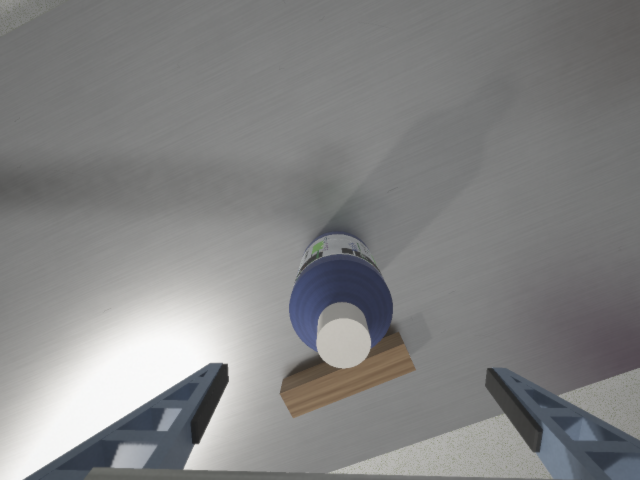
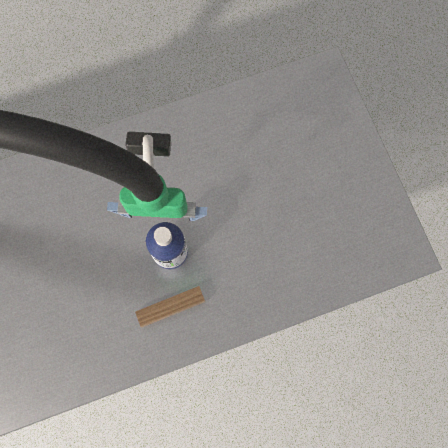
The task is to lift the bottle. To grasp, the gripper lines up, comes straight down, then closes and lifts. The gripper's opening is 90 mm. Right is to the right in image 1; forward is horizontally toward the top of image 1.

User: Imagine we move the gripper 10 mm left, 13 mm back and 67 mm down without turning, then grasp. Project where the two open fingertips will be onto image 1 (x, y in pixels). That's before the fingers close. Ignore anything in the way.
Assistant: [247, 322] and [408, 325]

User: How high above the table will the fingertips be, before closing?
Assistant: 127 mm

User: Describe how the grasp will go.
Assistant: It's held firmly, and lifts cleanly.

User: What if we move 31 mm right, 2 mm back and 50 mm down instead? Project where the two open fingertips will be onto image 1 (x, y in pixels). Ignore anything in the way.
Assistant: [320, 318] and [503, 320]

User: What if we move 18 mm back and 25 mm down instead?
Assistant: [247, 374] and [454, 378]

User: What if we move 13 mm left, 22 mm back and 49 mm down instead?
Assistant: [233, 353] and [410, 356]

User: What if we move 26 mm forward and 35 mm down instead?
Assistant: [249, 272] and [454, 275]
